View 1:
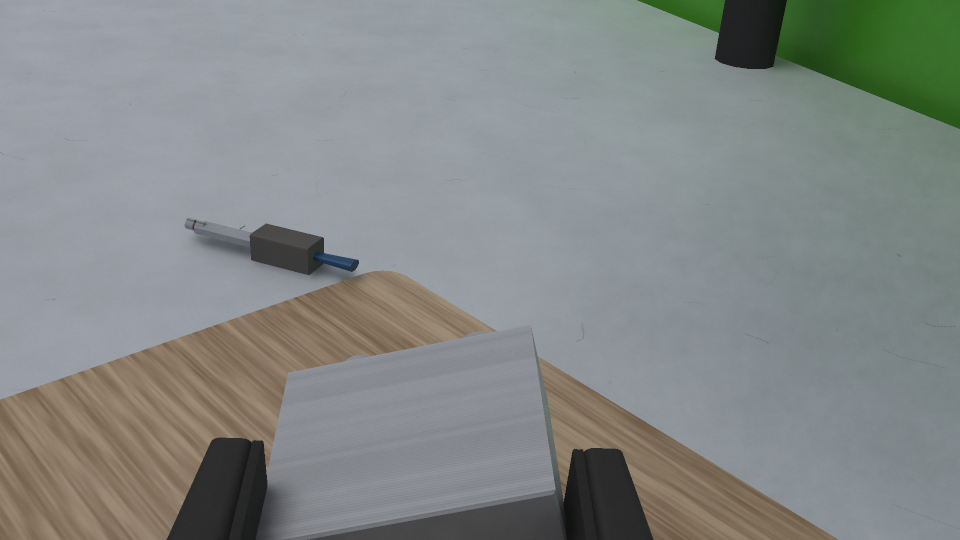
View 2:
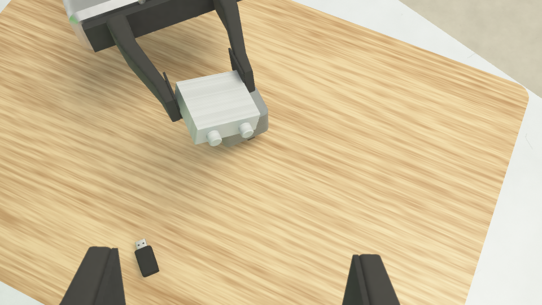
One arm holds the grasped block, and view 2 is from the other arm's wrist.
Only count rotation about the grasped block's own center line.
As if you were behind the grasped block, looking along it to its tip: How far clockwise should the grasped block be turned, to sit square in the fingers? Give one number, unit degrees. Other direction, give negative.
+16
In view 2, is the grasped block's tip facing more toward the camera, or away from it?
toward
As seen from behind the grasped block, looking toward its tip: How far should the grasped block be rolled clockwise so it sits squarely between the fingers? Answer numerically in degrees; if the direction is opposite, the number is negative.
+16
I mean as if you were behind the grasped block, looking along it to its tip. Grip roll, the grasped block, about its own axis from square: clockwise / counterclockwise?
counterclockwise
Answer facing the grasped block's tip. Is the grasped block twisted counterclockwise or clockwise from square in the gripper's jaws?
clockwise
